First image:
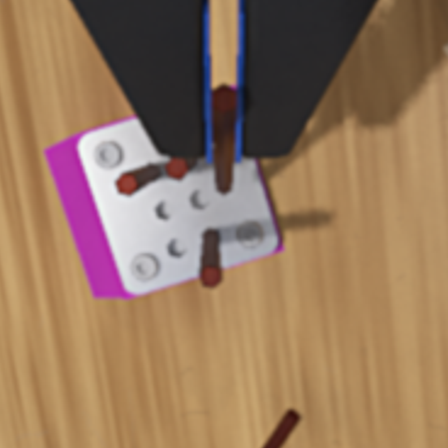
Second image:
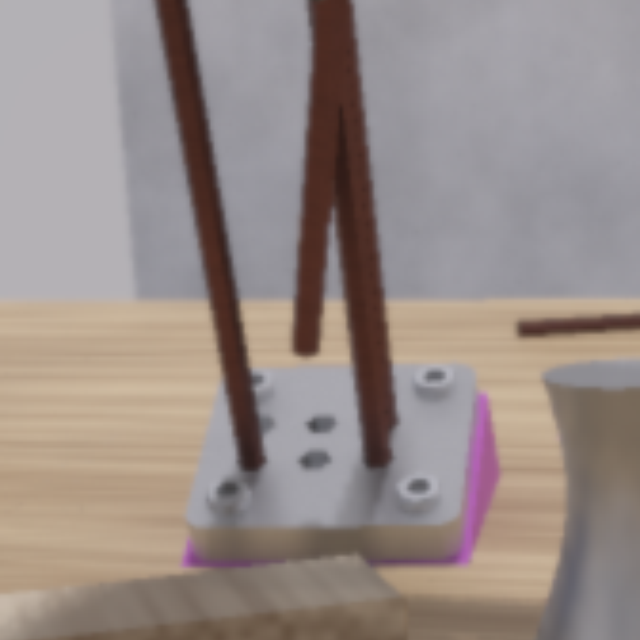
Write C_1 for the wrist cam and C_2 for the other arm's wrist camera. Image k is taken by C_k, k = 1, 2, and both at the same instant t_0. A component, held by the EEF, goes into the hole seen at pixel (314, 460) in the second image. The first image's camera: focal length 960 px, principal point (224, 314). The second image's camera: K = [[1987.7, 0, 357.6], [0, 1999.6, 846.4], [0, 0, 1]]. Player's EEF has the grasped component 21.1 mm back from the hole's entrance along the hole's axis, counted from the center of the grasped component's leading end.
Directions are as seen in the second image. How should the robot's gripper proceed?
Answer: Swing the component's back end 10° left and 5° away from the camera, pivoting on its tip. Turn it 17° counterclockwise, as seen from its back end. Move the component 1 mm left and 6 mm away from the camera. Then guide it straight in.

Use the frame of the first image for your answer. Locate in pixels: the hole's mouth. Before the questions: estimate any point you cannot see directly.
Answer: (199, 199)

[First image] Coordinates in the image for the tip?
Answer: (223, 186)

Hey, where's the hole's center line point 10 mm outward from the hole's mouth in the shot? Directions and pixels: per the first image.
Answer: (198, 202)

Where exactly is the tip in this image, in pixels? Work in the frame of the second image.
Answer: (305, 350)

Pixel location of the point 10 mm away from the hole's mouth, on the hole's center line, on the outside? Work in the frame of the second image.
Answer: (305, 397)

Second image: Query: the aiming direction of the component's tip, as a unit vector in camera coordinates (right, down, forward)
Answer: [-0.08, 0.62, 0.78]

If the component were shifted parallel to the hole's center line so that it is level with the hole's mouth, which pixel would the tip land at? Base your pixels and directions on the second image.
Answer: (325, 488)

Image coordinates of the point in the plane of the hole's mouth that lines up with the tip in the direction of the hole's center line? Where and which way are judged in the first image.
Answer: (222, 181)
